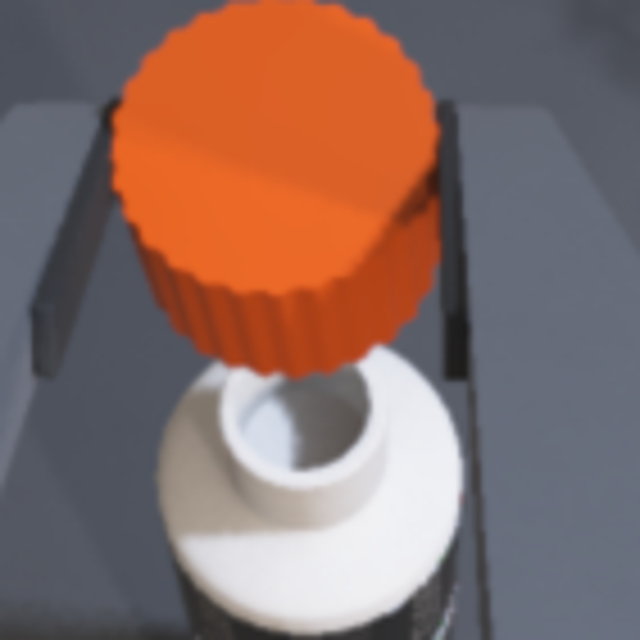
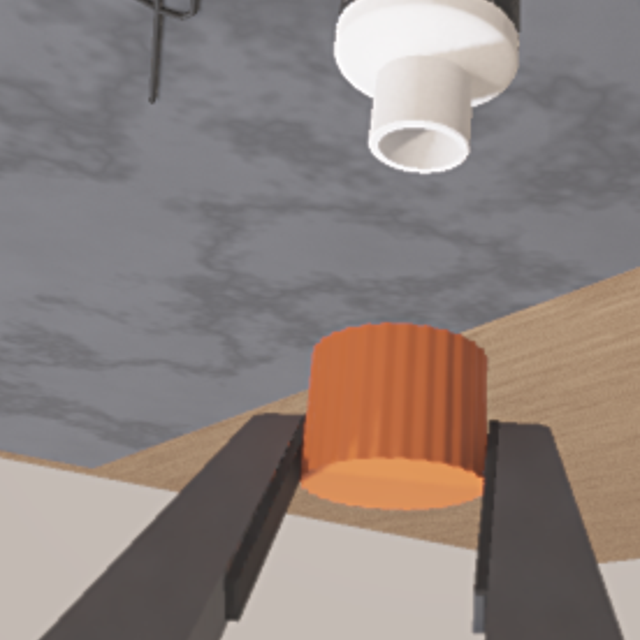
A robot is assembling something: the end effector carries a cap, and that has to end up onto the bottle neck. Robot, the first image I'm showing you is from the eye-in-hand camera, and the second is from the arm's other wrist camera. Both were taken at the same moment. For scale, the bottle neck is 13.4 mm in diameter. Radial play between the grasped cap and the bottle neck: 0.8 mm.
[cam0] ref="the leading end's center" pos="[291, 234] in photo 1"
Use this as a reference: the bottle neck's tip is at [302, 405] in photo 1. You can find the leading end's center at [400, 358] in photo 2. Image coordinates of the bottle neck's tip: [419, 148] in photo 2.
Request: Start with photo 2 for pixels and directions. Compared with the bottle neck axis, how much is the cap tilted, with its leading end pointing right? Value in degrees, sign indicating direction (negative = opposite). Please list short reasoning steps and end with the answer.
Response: Leading end at [400, 358]
10 mm back along its center line: [396, 440]
If it were straight, that would be at [393, 441]
The difference has a component of 2.6 px right
At about 8.67 px/mm, that's 2.6 / 8.67 = 0.3 mm
Its rear end leans asin(0.3 / 10) = 2° that way, so its leading end points left
So: -2
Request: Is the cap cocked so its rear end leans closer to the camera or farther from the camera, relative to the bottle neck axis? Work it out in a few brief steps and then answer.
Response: If it were straight, the cap would be seen about 71° from end-on
It's seen about 68° from end-on
Its rear end leans 71 - 68 = 3° closer to the camera, so its leading end points farther from the camera
So: Closer
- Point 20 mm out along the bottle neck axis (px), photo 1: [292, 299]
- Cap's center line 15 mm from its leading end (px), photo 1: [273, 141]
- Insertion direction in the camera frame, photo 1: [0.02, 0.56, 0.83]
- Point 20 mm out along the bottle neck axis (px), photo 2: [407, 288]
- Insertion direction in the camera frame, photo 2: [0.05, -0.87, 0.49]
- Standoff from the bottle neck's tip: 28.8 mm
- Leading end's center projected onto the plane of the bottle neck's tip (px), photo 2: [417, 152]
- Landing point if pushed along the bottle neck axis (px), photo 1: [305, 394]
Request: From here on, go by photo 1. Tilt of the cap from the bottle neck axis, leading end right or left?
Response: Right
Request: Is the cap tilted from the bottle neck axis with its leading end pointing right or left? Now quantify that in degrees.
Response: Right, 2 degrees
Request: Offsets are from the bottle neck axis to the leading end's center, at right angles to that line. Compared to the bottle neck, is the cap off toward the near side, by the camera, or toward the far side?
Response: Toward the far side, 0.8 mm.
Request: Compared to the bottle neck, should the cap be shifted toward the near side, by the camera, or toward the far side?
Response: Toward the near side, 0.8 mm.
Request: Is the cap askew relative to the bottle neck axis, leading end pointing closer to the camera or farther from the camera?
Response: Farther
